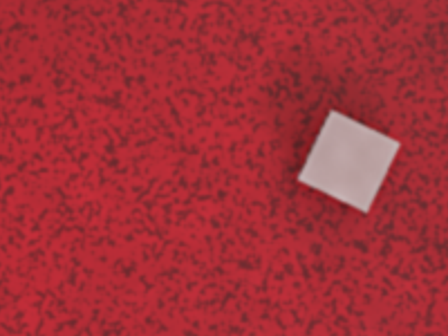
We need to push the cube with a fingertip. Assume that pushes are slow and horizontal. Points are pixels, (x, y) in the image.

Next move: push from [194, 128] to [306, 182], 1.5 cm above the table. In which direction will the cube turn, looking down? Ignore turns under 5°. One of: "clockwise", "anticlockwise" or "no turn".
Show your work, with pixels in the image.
In the image, it goes mostly right.
The center of mass is at [346, 161].
The push's line passes below the center of mass.
Pushing right, below the center of mass, turns it counterclockwise.
Answer: anticlockwise
